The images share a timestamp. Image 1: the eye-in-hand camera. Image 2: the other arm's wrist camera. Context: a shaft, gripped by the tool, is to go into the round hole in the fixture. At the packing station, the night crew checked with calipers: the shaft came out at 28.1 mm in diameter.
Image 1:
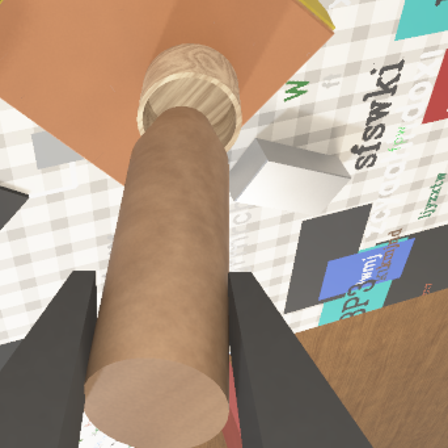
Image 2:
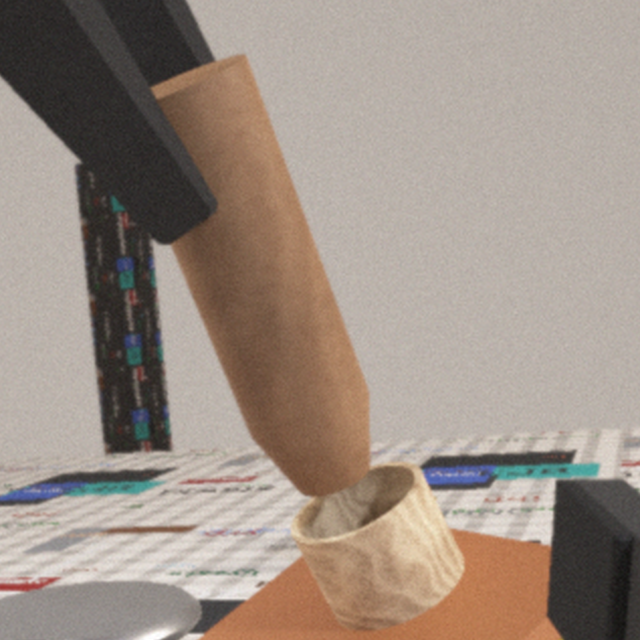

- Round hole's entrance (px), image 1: [189, 120]
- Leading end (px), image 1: [182, 130]
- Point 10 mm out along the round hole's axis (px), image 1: [188, 135]
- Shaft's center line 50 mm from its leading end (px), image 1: [170, 248]
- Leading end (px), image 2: [333, 475]
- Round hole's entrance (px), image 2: [355, 501]
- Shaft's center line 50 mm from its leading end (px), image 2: [255, 274]
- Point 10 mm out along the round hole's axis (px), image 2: [336, 465]
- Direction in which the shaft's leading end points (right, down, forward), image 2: [0.36, 0.84, 0.40]
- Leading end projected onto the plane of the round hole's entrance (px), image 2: [349, 506]
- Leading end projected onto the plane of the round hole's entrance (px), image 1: [183, 117]

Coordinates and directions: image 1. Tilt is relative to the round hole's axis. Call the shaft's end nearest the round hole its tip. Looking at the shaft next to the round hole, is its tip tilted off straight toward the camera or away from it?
Its tip is tilted off toward the camera.

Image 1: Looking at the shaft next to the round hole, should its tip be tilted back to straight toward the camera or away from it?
Its tip should be tilted back away from the camera.

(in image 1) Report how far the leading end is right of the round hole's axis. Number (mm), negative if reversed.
-1.9

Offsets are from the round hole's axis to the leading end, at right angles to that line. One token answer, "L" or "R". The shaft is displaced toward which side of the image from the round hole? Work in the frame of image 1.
L

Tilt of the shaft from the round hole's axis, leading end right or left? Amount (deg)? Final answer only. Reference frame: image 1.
Right, 1°
